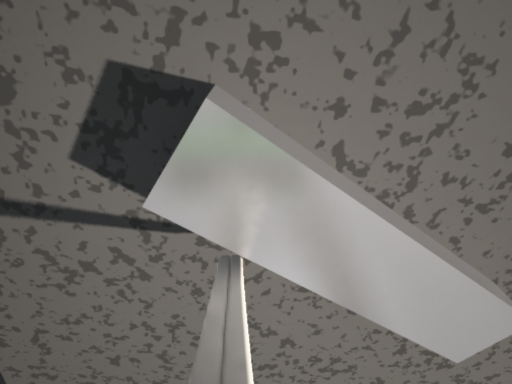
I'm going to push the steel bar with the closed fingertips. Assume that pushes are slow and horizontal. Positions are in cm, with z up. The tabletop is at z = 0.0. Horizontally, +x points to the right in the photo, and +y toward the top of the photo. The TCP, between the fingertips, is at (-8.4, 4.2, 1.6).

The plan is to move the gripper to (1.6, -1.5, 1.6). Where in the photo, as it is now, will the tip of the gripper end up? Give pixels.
(411, 328)

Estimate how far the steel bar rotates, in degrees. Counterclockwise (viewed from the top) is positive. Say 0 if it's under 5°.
0

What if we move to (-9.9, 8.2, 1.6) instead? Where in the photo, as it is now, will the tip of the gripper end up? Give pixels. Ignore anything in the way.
(187, 181)

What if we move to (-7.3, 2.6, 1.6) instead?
(255, 282)
